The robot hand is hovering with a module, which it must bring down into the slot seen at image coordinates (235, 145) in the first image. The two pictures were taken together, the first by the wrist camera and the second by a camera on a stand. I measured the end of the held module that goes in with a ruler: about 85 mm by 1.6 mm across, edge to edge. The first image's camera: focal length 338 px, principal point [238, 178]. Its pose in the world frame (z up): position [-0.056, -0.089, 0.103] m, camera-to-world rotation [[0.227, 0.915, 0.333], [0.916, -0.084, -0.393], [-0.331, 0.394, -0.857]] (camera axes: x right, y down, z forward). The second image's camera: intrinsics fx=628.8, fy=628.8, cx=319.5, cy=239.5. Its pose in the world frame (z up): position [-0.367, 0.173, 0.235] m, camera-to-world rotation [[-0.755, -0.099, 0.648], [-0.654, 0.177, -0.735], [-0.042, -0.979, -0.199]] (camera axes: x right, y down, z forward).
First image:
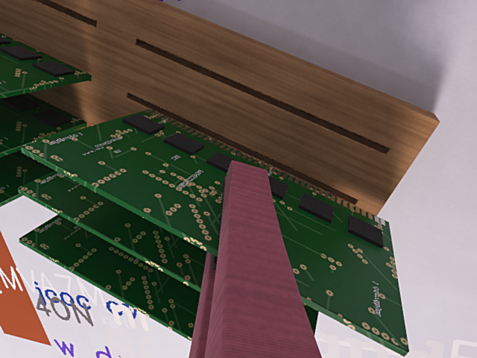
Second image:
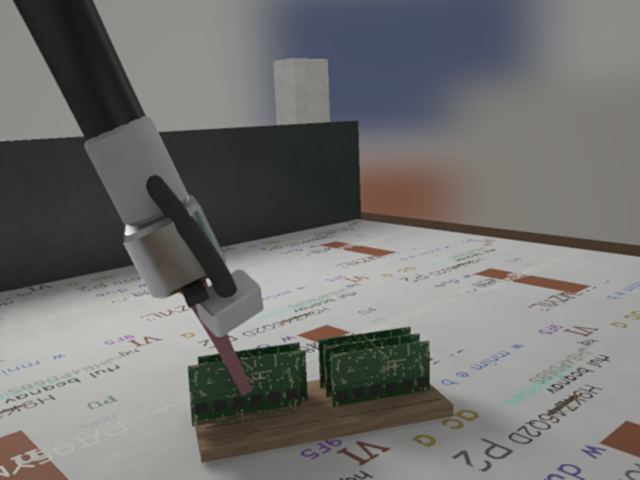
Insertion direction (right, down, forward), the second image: [0.04, 0.98, 0.20]
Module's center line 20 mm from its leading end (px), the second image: [246, 393]
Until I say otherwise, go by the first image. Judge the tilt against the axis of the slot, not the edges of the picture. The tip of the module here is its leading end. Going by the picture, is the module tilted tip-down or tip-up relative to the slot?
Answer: tip-down
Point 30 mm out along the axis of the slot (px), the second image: [259, 382]
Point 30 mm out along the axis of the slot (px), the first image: [195, 182]
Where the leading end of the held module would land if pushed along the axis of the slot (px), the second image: [247, 420]
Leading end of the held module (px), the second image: [247, 417]
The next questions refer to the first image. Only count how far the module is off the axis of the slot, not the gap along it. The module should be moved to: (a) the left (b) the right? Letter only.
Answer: a
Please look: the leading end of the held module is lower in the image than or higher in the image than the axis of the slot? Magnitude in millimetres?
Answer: 4 mm lower
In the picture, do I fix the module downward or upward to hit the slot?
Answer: Fix it upward in the picture.
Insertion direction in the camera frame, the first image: [0.33, -0.39, 0.86]
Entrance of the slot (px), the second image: [261, 418]
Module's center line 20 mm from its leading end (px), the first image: [242, 186]
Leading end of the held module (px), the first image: [261, 164]
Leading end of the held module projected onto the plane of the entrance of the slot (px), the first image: [263, 161]
